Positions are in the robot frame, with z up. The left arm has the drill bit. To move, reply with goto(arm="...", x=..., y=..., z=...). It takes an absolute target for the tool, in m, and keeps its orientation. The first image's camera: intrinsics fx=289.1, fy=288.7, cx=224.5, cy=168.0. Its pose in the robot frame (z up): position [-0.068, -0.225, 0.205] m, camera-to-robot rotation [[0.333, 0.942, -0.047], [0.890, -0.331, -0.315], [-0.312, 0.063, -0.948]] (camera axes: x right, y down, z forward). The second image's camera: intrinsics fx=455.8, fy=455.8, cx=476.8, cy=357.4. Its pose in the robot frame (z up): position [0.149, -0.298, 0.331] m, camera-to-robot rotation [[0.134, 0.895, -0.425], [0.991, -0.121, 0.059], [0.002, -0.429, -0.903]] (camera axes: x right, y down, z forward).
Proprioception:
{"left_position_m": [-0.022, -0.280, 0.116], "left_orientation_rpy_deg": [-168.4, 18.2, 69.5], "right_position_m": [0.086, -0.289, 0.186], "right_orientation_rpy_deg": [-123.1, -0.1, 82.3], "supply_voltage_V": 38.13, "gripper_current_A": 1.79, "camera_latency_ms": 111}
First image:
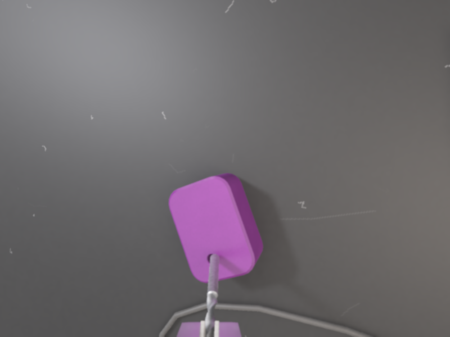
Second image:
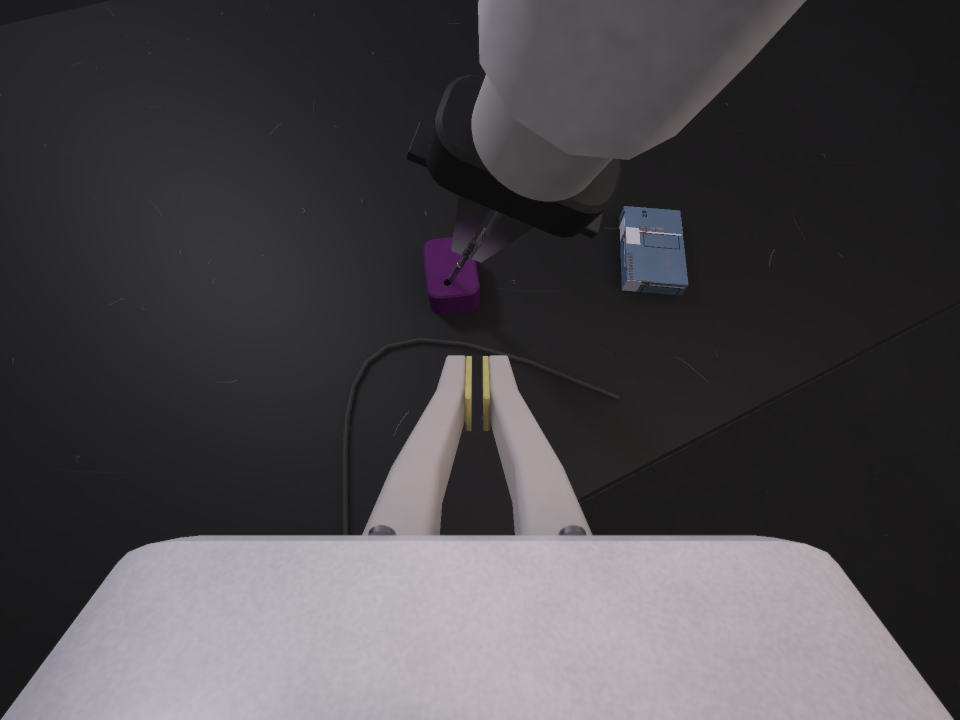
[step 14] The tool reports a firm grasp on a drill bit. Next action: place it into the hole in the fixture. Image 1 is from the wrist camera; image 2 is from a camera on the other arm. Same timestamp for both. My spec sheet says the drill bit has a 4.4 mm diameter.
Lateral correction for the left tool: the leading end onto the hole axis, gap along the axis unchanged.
goto(arm="left", x=-0.021, y=-0.283, z=0.116)
